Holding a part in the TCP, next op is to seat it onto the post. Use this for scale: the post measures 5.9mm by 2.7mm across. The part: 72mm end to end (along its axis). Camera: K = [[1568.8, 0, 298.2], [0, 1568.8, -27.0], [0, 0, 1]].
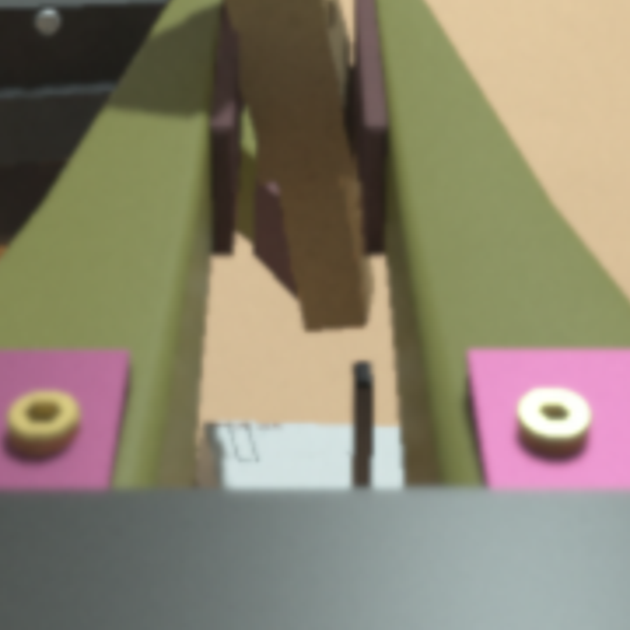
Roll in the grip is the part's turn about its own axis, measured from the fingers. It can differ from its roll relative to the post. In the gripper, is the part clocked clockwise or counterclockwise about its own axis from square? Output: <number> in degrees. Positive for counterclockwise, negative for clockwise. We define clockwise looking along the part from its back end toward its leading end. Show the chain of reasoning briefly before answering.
Across its leading end, its midline runs from (309, 311) to (372, 306)
Square in the fingers, that would run from (309, 314) to (372, 304)
So it's rolled about 8° clockwise
Final answer: -8

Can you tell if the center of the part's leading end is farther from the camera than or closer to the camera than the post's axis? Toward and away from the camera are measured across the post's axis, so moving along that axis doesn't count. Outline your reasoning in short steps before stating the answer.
Leading end at (340, 309), post at (363, 370)
Gap along the axis ≈ 14.2 mm
Pushed straight on, it lands at (339, 413)
Its miss has a component of 43.2 px closer to the camera
Scale that way ≈ 4.37 px/mm
Offset = 43.2 / 4.37 = 9.9 mm
Final answer: Closer

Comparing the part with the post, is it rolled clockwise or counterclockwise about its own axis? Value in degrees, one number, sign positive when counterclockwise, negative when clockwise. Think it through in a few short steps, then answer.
Across its leading end, its midline runs from (309, 311) to (372, 306)
Matched to the post, that would run from (309, 313) to (372, 304)
So it's rolled about 8° clockwise
Final answer: -8

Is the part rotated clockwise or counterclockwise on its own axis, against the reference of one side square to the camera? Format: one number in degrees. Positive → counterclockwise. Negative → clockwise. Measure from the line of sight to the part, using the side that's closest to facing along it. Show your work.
Across its leading end, its midline runs from (309, 311) to (372, 306)
Square to the camera, that would run from (309, 314) to (372, 303)
So it's rolled about 11° clockwise
Final answer: -11

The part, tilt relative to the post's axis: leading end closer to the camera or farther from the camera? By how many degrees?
2° closer

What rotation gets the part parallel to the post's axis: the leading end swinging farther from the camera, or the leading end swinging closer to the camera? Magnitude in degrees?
2° farther

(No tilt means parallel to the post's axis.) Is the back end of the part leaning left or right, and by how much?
Left, 10°

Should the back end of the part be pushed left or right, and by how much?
Right, 10°
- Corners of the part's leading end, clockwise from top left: (315, 290), (376, 285), (368, 328), (303, 334)
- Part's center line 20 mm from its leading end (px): (313, 154)
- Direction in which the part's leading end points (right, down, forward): [0.17, 0.95, 0.26]
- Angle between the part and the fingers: 98°
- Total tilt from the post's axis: 10°
